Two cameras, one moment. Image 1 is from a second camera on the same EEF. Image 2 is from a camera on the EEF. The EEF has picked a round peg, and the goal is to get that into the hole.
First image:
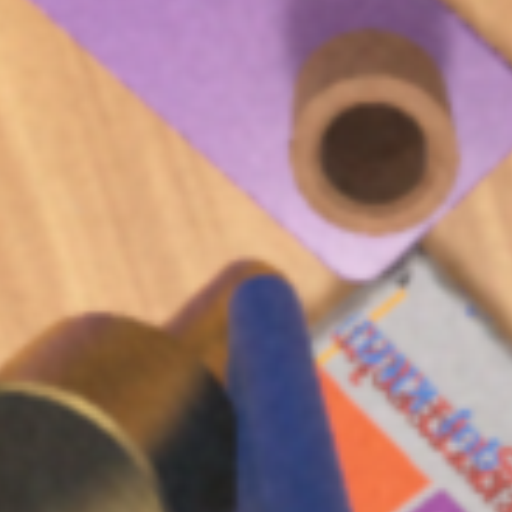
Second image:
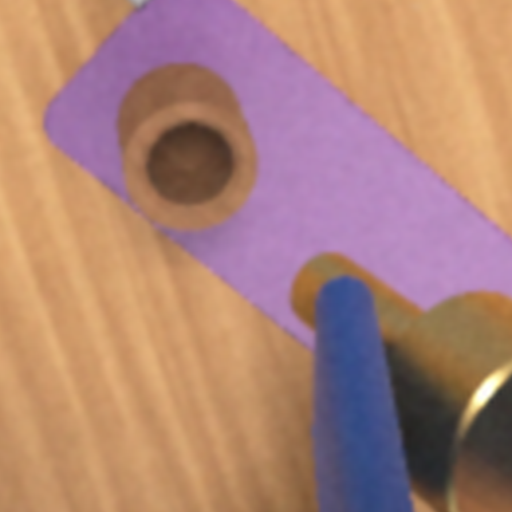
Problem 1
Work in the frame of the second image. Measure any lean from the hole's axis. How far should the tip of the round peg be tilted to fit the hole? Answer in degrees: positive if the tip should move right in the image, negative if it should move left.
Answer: +20°
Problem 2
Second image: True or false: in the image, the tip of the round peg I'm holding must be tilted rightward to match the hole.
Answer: True
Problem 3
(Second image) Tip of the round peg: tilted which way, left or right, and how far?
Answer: 20° to the left
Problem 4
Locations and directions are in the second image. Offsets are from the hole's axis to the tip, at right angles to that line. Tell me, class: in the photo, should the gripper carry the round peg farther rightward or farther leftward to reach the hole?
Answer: It should carry it farther leftward.
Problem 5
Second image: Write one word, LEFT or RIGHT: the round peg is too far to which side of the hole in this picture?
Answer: RIGHT
